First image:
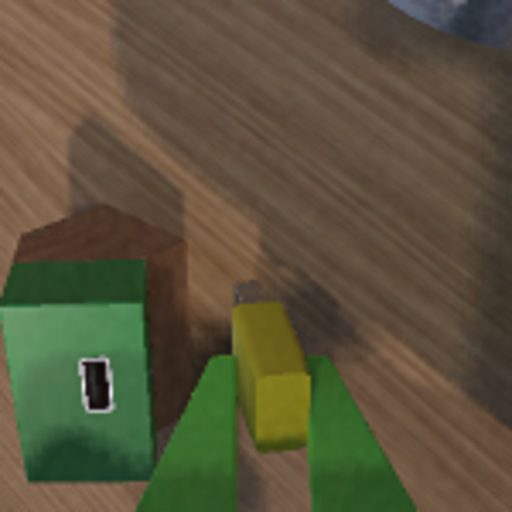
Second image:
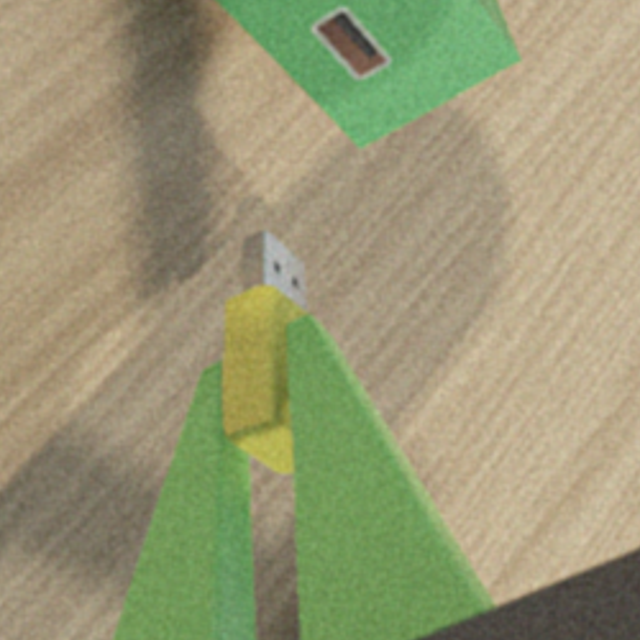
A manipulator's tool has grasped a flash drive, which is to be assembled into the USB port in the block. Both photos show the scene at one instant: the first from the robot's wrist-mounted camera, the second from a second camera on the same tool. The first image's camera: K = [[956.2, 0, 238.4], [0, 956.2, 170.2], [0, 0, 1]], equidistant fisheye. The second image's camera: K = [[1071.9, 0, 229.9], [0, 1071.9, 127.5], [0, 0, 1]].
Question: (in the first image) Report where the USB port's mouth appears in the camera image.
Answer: (96, 384)
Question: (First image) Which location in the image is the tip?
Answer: (245, 308)
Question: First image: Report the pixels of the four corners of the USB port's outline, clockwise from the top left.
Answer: (82, 360), (106, 359), (111, 408), (87, 409)
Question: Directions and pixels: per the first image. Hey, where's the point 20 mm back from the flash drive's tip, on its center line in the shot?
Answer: (265, 365)
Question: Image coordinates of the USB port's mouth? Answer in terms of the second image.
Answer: (351, 44)
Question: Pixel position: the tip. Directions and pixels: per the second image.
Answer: (274, 251)
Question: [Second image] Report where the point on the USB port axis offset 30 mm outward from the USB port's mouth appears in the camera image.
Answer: (385, 193)
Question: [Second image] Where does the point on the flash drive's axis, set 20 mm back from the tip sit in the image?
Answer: (275, 358)
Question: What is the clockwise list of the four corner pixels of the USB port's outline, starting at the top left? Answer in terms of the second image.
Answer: (314, 27), (343, 9), (388, 61), (359, 77)
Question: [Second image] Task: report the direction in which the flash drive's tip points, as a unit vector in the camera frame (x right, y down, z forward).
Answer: [0.02, -0.73, 0.68]
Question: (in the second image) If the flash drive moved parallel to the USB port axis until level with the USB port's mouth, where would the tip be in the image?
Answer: (269, 213)
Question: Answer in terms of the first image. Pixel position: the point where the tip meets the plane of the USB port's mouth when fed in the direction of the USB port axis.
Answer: (243, 286)
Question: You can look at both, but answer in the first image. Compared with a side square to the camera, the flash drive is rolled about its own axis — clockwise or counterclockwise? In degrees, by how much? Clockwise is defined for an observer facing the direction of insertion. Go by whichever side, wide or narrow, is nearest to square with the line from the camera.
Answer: clockwise, 17°
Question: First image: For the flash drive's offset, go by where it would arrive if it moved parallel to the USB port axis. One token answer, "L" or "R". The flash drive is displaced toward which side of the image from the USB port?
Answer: R
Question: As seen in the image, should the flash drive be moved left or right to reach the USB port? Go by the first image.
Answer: Left
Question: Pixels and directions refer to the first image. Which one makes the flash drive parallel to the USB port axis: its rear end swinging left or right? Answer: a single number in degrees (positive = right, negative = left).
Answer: -6
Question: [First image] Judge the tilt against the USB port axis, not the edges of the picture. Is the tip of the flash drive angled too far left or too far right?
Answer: Too far left
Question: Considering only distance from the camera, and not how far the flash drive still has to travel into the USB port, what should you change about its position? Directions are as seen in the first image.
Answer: Move it farther from the camera
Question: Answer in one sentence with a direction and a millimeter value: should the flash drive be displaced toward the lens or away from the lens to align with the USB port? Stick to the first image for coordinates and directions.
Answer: It should be displaced 23.9 mm away from the lens.
